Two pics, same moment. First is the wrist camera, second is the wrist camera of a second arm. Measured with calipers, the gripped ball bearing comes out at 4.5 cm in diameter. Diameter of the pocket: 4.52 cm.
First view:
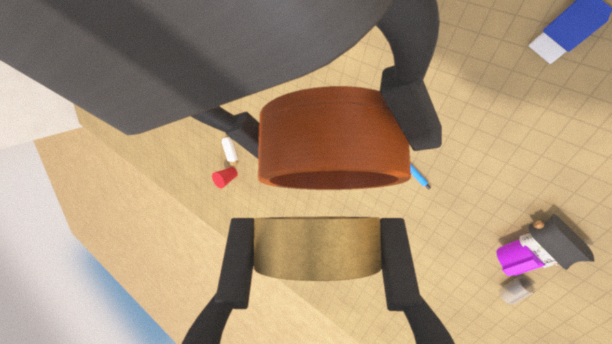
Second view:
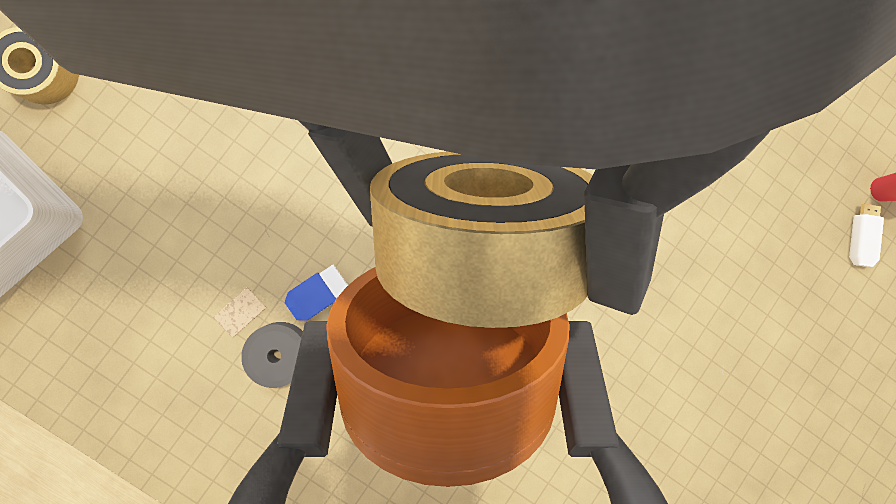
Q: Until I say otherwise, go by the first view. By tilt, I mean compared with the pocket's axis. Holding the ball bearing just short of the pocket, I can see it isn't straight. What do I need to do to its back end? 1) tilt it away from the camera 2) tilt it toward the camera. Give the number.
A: 2
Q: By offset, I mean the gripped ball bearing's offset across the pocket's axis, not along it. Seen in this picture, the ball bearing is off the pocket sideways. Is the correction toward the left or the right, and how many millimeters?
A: Toward the right, 5.9 mm
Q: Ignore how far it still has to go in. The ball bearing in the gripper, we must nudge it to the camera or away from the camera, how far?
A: To the camera, 4.6 mm.
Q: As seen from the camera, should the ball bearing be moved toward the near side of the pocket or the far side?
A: near
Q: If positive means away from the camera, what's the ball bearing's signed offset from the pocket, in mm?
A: +4.6 mm
